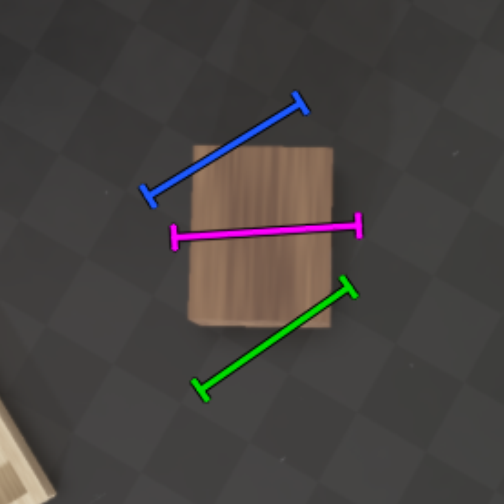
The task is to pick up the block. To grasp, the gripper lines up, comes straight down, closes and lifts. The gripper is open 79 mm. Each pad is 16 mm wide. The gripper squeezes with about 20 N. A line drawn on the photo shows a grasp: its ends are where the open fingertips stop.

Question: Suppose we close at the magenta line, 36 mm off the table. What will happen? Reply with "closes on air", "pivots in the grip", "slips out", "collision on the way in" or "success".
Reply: success
